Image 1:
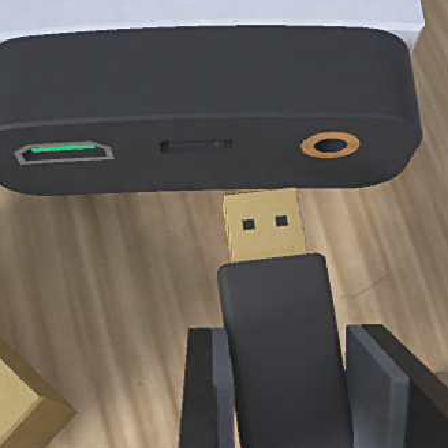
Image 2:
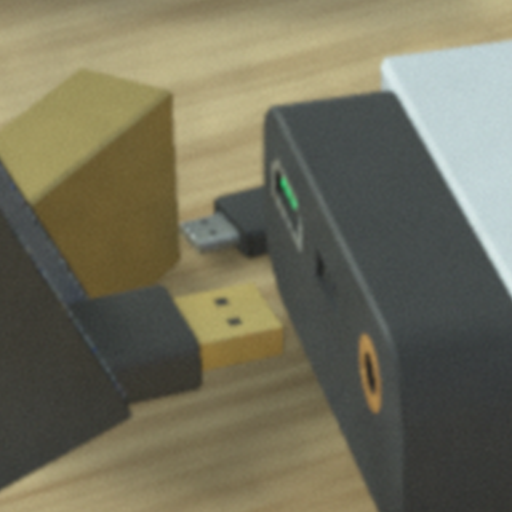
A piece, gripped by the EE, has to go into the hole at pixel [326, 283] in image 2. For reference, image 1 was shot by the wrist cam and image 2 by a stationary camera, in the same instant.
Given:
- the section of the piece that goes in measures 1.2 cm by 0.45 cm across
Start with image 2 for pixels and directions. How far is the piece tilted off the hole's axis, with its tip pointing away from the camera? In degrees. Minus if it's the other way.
5
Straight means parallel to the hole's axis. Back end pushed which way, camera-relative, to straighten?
Away from the camera.
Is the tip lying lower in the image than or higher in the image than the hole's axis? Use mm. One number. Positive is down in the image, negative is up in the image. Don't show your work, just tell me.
3
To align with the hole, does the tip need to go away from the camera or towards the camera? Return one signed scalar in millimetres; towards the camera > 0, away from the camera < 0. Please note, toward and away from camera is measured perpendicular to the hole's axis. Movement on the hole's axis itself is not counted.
-10
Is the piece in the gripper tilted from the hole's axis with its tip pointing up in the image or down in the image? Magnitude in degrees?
Up, 3°
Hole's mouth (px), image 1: (196,146)
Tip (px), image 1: (258,195)
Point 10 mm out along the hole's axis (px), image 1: (197,199)
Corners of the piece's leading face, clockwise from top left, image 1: (222,194), (296,186), (293,196), (222,204)
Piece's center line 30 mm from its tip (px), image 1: (287,375)
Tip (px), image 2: (269,317)
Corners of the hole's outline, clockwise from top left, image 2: (315,244), (337,290), (338,321), (316,275)
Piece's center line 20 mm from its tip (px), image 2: (124,348)
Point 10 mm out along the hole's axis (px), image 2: (255,293)
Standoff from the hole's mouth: 10 mm
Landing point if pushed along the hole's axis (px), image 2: (345,306)
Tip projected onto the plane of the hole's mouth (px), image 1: (255,139)
